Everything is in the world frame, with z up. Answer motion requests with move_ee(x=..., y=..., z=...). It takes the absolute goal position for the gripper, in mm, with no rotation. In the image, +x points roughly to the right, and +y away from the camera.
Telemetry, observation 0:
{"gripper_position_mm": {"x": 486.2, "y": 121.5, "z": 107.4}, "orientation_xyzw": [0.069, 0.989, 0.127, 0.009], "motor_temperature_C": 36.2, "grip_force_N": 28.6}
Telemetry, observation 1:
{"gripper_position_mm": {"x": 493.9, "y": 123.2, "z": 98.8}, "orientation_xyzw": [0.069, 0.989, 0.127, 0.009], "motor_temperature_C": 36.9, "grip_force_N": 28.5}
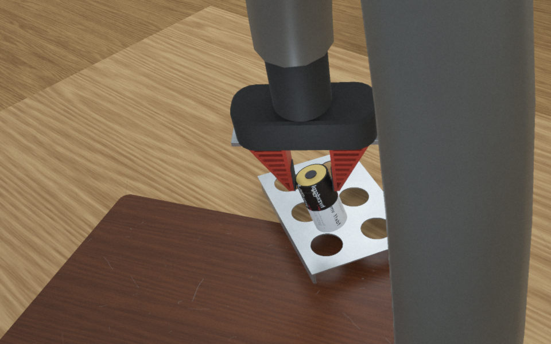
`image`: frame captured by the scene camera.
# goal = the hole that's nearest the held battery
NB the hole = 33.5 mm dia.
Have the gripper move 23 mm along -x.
move_ee(x=470.9, y=123.2, z=98.8)

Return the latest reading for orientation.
[0.069, 0.989, 0.127, 0.009]
